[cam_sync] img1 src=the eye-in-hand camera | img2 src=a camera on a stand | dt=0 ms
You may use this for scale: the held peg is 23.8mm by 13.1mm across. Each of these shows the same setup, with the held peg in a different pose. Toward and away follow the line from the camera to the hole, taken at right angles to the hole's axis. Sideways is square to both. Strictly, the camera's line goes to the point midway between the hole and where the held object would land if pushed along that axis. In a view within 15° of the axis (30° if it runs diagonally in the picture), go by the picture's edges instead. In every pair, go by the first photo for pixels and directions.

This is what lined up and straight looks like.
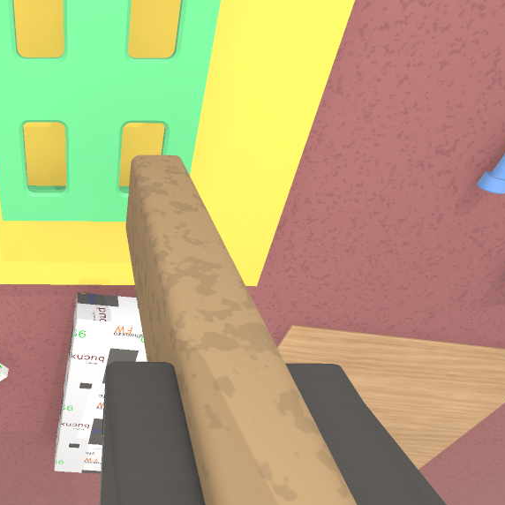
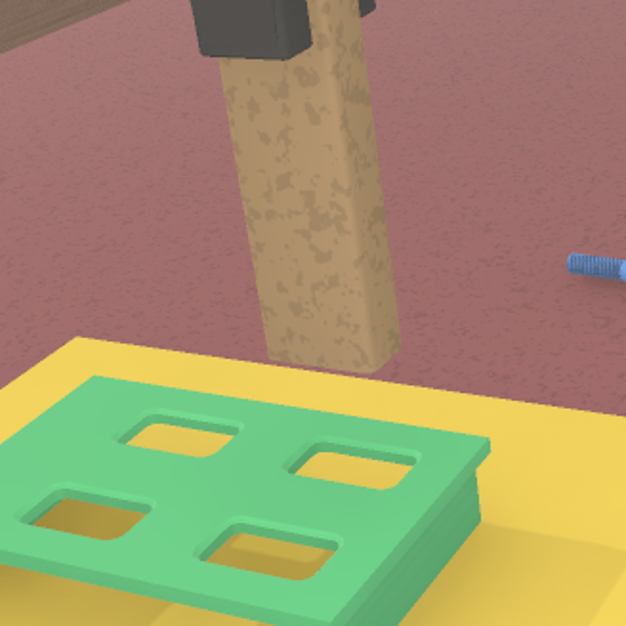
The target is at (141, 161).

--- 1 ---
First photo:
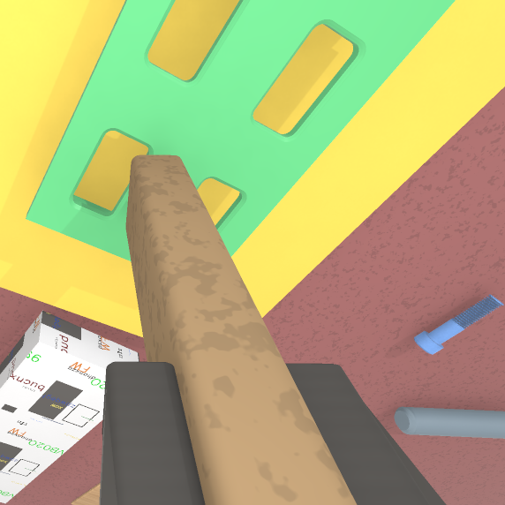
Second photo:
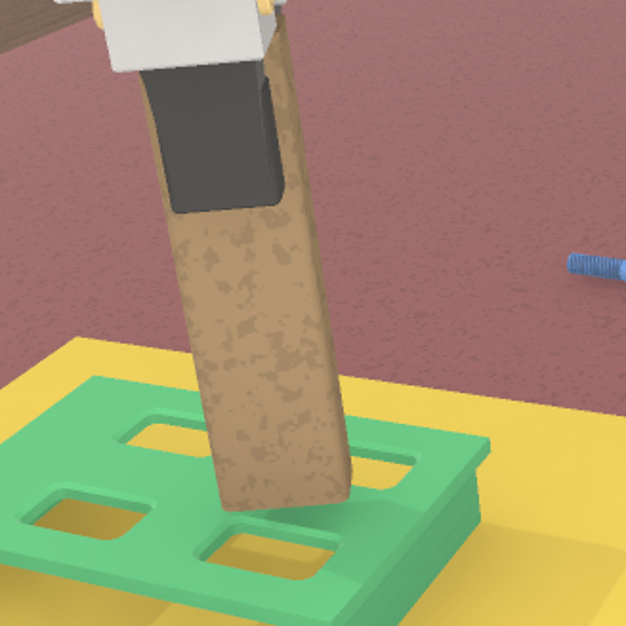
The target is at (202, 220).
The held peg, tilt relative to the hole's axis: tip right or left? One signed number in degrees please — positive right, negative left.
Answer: 0

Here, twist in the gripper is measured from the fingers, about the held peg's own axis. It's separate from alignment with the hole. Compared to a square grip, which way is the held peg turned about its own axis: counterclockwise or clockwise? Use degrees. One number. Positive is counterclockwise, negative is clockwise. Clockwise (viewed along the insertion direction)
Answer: 0

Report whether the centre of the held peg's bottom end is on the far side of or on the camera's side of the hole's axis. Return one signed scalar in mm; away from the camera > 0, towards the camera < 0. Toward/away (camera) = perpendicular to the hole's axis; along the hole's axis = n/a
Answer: -16.5

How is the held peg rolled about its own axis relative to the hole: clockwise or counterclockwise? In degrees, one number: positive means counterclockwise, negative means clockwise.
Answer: 25

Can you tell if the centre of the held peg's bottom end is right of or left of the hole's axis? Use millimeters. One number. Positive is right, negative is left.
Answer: -10.4

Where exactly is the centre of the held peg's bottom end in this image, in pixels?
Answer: (152, 196)

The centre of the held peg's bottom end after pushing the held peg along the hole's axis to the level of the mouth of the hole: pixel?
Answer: (149, 188)

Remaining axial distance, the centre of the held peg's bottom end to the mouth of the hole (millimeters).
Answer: 5.0 mm

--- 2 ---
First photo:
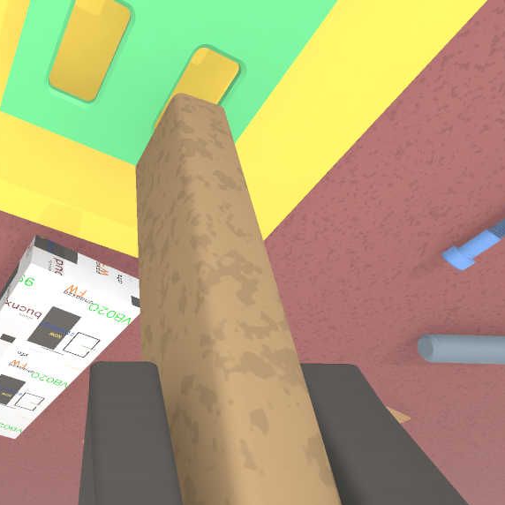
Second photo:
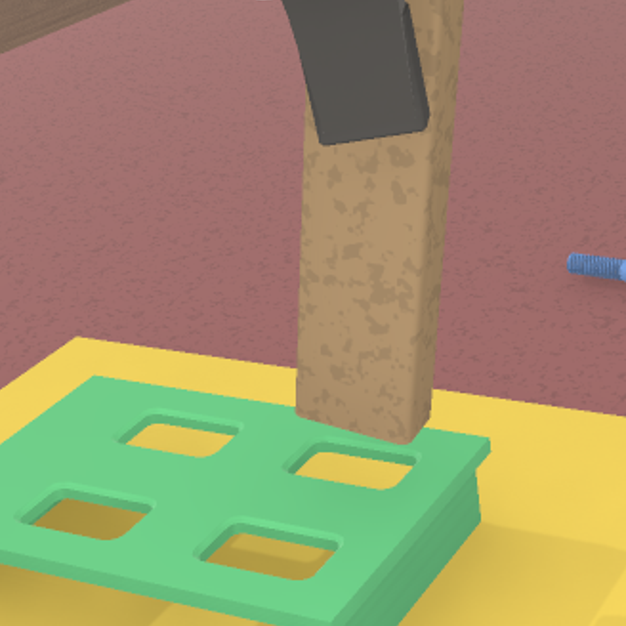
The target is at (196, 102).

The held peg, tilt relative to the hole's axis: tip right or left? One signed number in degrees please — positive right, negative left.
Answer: 7

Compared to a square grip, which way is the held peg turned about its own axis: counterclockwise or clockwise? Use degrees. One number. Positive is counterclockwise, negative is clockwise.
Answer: -17

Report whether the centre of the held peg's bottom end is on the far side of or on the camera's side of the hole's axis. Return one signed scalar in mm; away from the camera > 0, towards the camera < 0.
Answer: 0.7

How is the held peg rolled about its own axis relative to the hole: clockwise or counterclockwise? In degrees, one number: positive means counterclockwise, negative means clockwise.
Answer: 5

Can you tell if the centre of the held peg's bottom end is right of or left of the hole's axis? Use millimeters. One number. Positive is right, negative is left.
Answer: -8.0

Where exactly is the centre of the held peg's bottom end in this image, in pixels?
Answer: (177, 142)

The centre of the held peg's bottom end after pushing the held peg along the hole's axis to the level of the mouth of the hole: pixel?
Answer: (168, 120)

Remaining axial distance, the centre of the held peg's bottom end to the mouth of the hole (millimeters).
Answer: 14.1 mm

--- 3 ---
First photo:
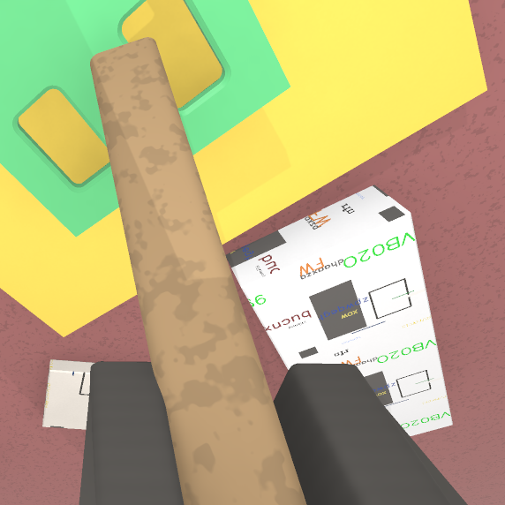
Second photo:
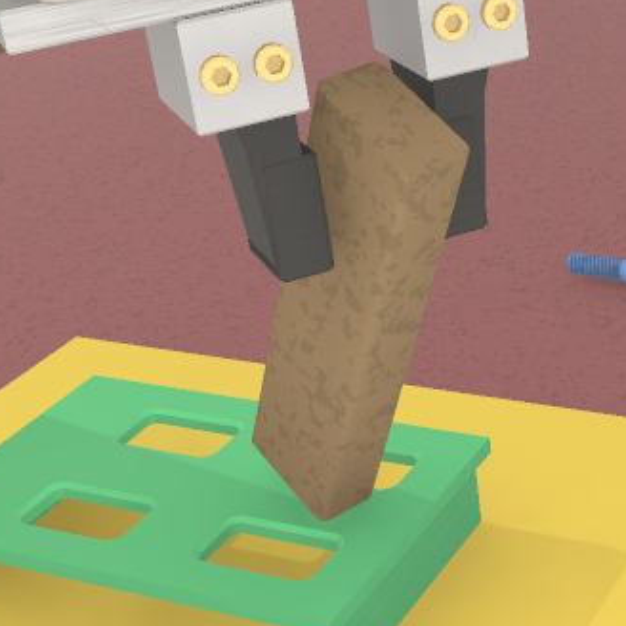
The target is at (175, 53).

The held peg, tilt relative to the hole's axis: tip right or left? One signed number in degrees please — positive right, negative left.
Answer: -7

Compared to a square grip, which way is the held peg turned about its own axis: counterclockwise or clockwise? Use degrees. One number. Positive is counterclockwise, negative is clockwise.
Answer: 15

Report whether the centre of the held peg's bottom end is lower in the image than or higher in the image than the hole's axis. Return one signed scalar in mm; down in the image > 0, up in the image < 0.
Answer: 6.7

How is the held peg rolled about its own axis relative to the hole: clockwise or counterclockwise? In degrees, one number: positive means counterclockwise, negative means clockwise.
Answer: -23

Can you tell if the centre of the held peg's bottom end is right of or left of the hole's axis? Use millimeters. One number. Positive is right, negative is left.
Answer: -9.9

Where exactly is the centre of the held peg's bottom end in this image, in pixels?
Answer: (130, 93)

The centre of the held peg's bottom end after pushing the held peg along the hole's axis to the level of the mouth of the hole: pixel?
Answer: (127, 86)

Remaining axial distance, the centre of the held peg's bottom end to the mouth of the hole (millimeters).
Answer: 5.7 mm

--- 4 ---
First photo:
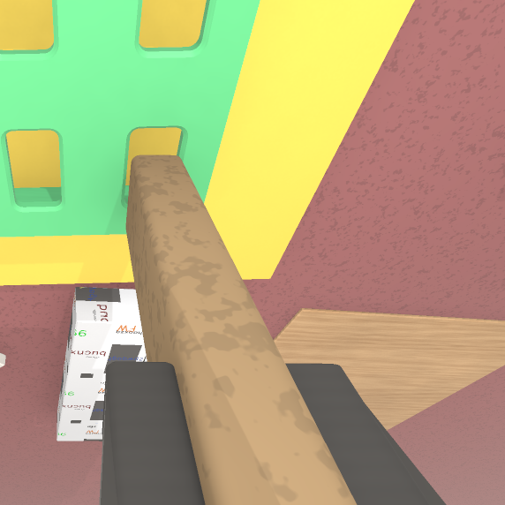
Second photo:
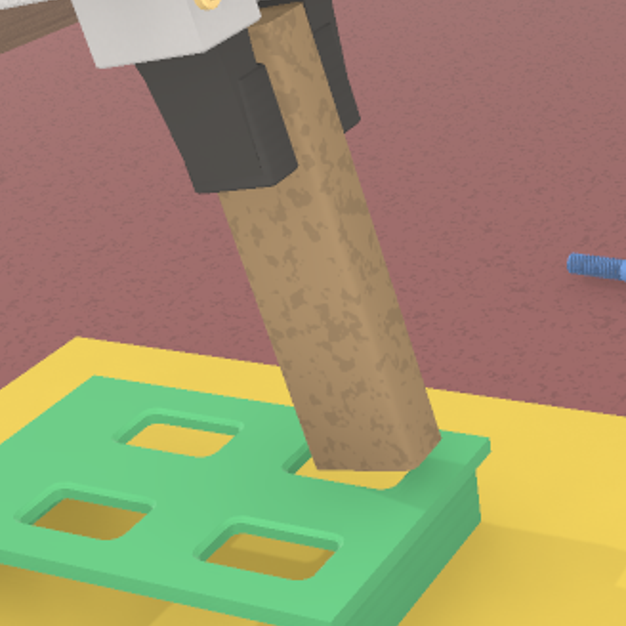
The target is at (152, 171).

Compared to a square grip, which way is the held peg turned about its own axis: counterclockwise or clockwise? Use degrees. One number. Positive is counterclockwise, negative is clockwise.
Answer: 0

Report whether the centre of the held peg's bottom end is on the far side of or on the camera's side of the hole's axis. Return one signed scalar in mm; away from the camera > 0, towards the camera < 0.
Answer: 6.1

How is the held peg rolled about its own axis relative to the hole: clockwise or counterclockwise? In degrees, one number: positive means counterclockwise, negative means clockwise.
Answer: -1

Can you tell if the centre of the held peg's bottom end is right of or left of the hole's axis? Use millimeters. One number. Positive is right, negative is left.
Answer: -1.7

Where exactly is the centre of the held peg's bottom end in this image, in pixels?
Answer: (152, 196)

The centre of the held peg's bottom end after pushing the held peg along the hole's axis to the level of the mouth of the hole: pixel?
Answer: (150, 190)

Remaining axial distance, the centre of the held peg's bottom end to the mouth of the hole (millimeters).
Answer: 2.8 mm
